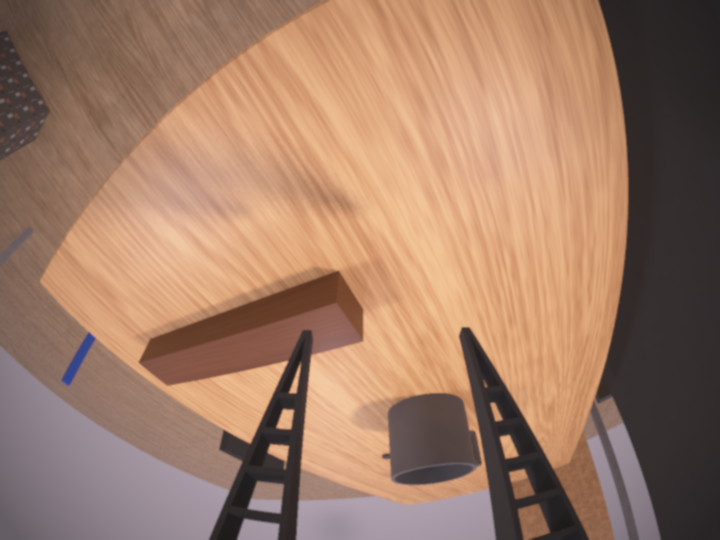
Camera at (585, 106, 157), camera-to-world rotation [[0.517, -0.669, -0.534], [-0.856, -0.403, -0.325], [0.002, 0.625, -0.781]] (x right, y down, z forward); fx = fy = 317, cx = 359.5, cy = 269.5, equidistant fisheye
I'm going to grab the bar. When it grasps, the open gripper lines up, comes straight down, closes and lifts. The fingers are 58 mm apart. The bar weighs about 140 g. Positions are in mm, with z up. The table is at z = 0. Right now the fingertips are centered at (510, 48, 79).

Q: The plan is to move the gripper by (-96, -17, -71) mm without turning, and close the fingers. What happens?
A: A finger hits the bar on the way in.

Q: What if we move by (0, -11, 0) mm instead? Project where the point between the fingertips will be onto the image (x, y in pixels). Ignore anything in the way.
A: (409, 342)

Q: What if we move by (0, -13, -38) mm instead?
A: (404, 282)

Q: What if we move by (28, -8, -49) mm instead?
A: (427, 224)

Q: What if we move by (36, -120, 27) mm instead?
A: (613, 395)

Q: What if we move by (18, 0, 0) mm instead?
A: (417, 305)

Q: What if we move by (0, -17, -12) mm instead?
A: (418, 325)

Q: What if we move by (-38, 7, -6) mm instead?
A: (328, 362)

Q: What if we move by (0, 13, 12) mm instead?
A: (359, 349)
